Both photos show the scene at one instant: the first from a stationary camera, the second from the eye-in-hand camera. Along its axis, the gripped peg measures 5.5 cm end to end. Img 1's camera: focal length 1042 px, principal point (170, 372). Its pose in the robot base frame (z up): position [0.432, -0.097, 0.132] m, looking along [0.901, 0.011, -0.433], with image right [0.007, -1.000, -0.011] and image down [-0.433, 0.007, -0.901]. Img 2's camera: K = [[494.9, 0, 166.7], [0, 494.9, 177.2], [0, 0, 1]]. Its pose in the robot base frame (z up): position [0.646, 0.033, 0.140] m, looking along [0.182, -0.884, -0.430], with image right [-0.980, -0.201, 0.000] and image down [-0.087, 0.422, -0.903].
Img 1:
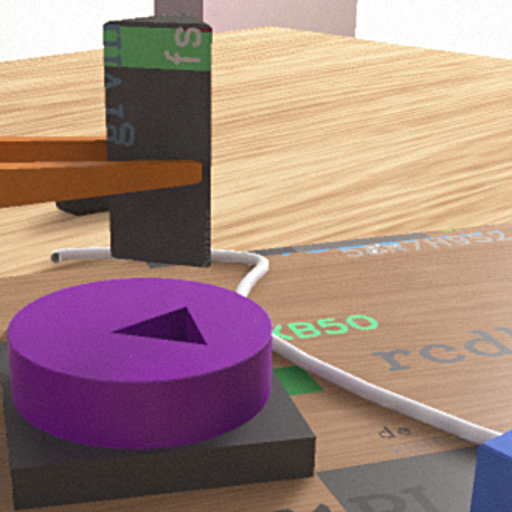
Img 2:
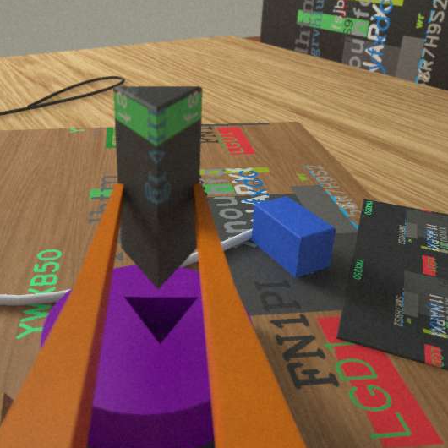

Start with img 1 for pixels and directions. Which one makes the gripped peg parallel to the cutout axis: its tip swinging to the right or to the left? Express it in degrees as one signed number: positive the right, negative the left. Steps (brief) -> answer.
Tip at (169, 254)
50 mm back along its center line: (167, 43)
If it were straight, that would be at (167, 43)
The difference has a component of 0.0 px to the right
At about 4.45 px/mm, that's 0.0 / 4.45 = 0.0 mm
Its rear end leans asin(0.0 / 50) = 0° that way
So: 0
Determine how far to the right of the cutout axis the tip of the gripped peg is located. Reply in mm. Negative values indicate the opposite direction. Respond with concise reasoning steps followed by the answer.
Tip at (169, 254), cutout at (167, 327)
Gap along the axis ≈ 19.2 mm
Pushed straight in, it lands at (170, 326)
Its miss has a component of 2.9 px to the right
Scale that way ≈ 3.95 px/mm
Offset = 2.9 / 3.95 = 0.7 mm
So: +0.7
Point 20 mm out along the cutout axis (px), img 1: (166, 252)
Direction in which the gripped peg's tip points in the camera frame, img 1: [0.01, 0.90, 0.43]
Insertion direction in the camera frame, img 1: [0.01, 0.90, 0.43]
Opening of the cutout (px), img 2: (160, 311)
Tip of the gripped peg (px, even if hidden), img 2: (158, 262)
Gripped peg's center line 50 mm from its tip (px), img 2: (157, 111)
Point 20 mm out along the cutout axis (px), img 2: (160, 261)
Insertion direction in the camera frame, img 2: [0.00, 0.90, 0.43]
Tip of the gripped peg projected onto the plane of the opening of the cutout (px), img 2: (159, 309)
